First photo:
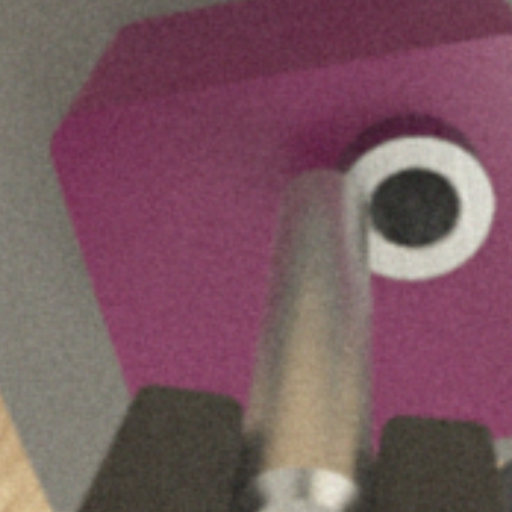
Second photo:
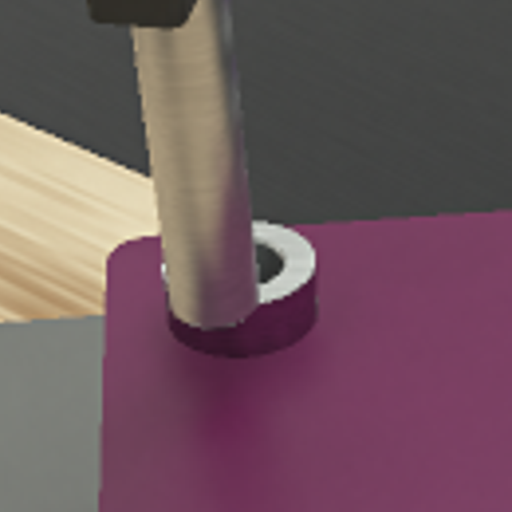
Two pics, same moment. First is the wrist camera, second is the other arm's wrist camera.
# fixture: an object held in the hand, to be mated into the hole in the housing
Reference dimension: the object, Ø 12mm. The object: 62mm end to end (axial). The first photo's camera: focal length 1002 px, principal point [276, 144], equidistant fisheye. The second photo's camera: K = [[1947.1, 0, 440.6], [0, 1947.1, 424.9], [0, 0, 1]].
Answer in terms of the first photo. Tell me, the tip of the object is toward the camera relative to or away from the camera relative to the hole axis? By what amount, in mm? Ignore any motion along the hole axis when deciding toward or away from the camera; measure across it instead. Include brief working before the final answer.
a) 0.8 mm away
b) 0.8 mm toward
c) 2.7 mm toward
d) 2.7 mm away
The first photo: tip at [324, 204], hole at [414, 210]
The second photo: tip at [216, 310], hole at [239, 262]
Let g be the gap along the axis, d the offset away from the first photo's camera, and s the offset to the right in the first photo
s ≈ -12.0 mm
In the first photo it looks -3.2 mm out along the axis: 0.46 g + 0.88 d + 0.08 s = -3.2
In the second photo it looks -6.2 mm out along the axis: 0.84 g - 0.04 d + 0.55 s = -6.2
Solving: g = 0.3 mm, d = -2.7 mm
So: c

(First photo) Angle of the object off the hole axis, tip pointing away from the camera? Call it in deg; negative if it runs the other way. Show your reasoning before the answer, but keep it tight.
Tip at [324, 204]
50 mm back along its center line: [307, 444]
If it were straight, that would be at [328, 449]
The difference has a component of 7.1 px toward the camera
At about 8.3 px/mm, that's 7.1 / 8.3 = 0.9 mm
Its rear end leans asin(0.9 / 50) = 1° that way, so its tip points away from the camera
So: 1

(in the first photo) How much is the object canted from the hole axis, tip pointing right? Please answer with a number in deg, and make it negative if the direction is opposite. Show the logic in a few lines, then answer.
Tip at [324, 204]
50 mm back along its center line: [307, 444]
If it were straight, that would be at [328, 449]
The difference has a component of 19.8 px left
At about 11.0 px/mm, that's 19.8 / 11.0 = 1.8 mm
Its rear end leans asin(1.8 / 50) = 2° that way, so its tip points right
So: 2
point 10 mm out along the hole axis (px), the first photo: [421, 246]
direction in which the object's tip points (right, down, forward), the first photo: [0.07, -0.38, 0.92]
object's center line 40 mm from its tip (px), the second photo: [184, 46]
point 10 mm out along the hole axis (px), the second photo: [233, 201]
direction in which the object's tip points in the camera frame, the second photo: [0.02, 0.76, 0.65]
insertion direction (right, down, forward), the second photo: [0.01, 0.79, 0.62]
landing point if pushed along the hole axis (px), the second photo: [216, 312]
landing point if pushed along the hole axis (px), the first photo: [324, 203]
